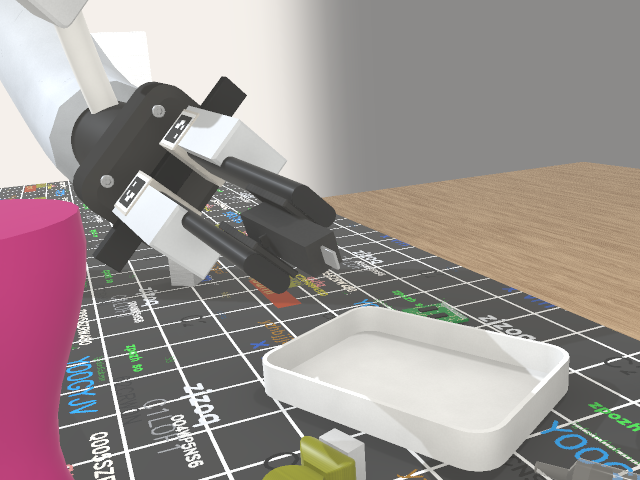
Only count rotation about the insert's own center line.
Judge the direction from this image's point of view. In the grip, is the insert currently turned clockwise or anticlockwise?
clockwise

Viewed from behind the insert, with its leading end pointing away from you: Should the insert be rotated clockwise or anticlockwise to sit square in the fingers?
clockwise

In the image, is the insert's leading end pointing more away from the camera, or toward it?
toward
